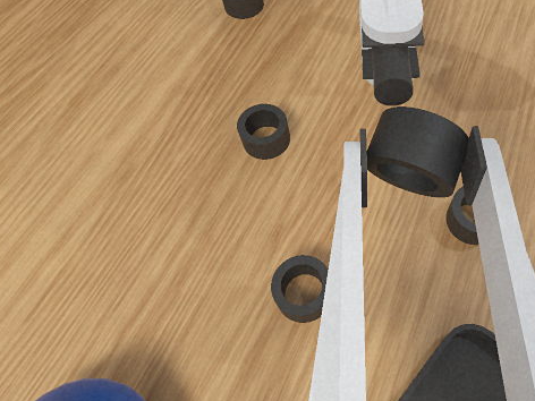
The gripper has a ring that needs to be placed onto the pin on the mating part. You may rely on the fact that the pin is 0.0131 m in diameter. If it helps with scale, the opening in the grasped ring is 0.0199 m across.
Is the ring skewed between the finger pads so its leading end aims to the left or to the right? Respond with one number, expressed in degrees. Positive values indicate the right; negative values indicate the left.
22.2

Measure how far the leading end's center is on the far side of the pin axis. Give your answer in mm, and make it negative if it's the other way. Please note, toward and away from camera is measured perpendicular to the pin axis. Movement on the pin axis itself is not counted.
3

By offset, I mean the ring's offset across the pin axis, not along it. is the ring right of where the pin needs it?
yes

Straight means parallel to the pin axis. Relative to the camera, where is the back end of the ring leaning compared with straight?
Away from the camera

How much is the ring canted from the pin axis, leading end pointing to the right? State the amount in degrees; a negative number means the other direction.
24.9

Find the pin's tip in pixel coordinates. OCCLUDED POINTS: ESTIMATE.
(393, 92)

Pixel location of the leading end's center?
(424, 130)

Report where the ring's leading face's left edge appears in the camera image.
(381, 118)

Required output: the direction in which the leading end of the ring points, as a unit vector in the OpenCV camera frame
[0.36, -0.90, 0.24]

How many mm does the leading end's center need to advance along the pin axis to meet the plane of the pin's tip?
15 mm

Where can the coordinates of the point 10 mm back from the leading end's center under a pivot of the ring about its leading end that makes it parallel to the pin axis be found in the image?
(428, 155)

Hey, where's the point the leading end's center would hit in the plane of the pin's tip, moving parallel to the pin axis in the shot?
(420, 95)
